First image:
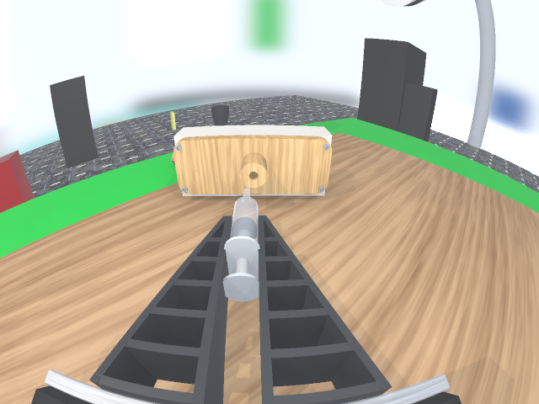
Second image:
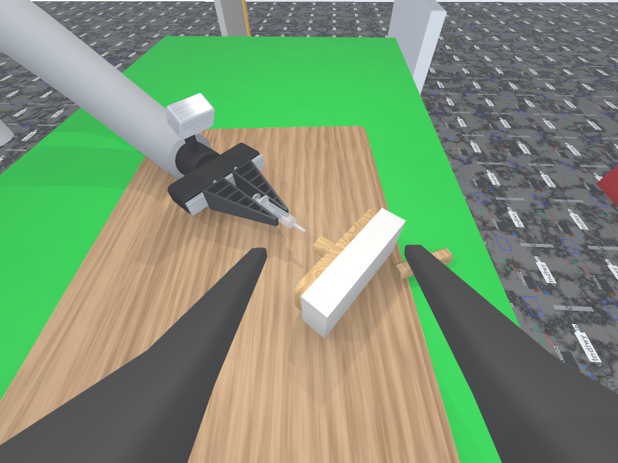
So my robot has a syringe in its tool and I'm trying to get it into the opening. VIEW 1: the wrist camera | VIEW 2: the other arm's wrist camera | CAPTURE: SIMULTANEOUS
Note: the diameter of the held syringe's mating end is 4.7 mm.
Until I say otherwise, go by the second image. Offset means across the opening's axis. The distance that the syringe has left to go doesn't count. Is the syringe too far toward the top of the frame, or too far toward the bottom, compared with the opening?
Too far toward the top
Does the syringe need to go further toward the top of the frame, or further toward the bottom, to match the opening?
Further toward the bottom
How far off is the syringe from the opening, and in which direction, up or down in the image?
2.9 mm up
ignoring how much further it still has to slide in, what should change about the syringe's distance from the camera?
make it closer
